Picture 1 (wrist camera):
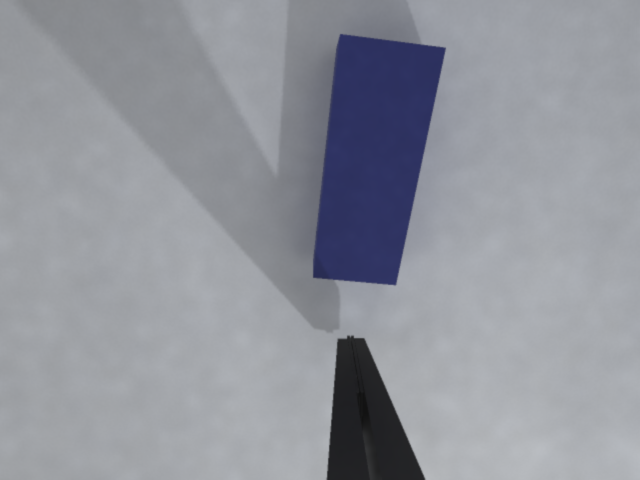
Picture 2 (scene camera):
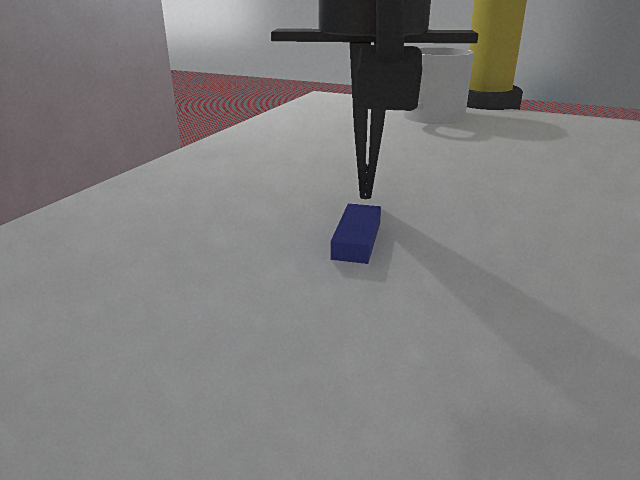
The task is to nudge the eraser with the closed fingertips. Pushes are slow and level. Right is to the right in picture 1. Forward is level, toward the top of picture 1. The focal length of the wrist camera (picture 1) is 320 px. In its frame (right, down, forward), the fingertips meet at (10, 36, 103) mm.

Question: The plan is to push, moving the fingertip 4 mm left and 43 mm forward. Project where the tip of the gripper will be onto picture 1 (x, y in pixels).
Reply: (338, 225)

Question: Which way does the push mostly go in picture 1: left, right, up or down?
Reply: up

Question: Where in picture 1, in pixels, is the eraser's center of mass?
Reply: (367, 172)

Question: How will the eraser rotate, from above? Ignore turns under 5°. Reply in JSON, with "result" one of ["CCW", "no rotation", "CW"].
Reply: {"result": "CW"}
